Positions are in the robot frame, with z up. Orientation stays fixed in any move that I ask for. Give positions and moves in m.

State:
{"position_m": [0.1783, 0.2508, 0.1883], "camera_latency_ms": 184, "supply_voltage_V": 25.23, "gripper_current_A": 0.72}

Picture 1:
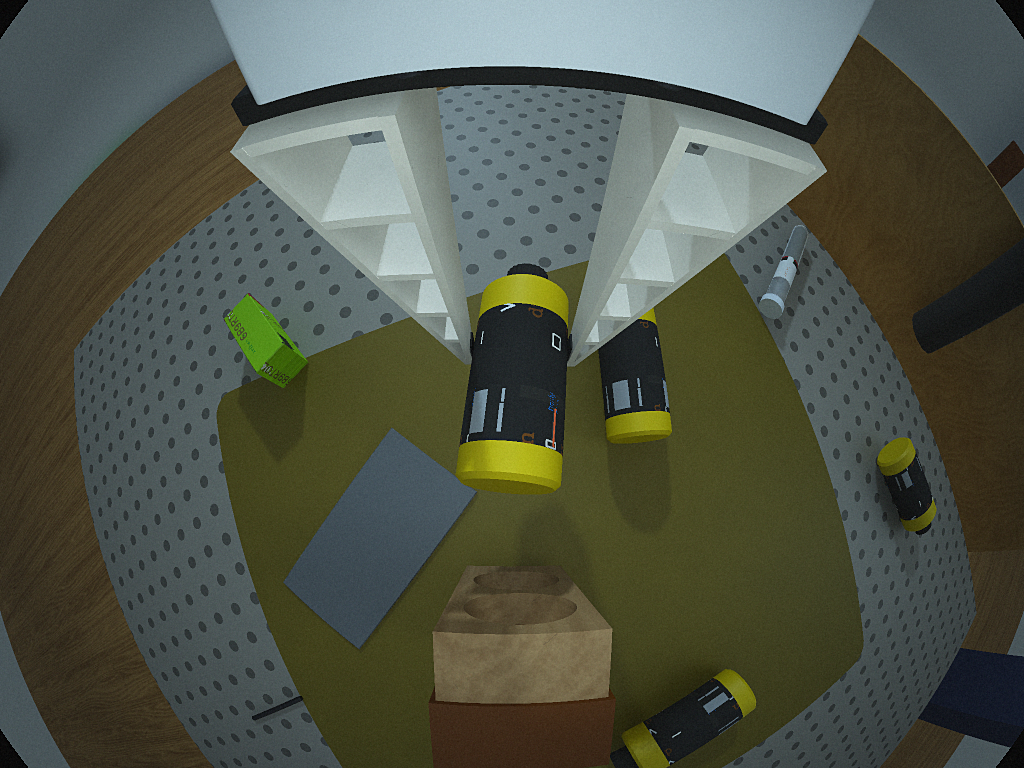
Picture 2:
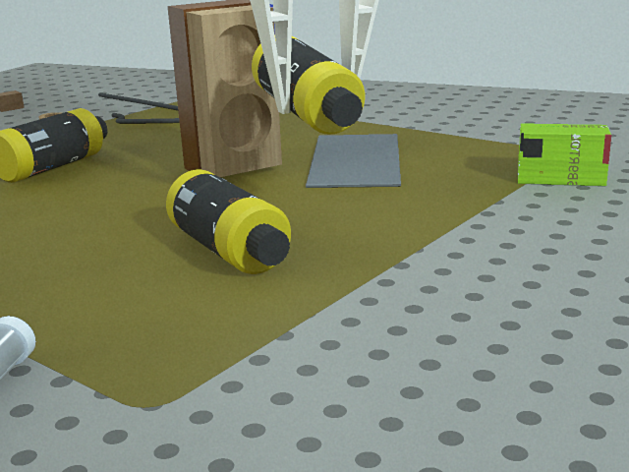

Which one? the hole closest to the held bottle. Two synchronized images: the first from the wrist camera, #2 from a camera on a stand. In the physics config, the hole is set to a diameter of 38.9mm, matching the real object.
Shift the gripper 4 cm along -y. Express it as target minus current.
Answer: [0.0000, -0.0400, 0.0000]

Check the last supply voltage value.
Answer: 25.23 V
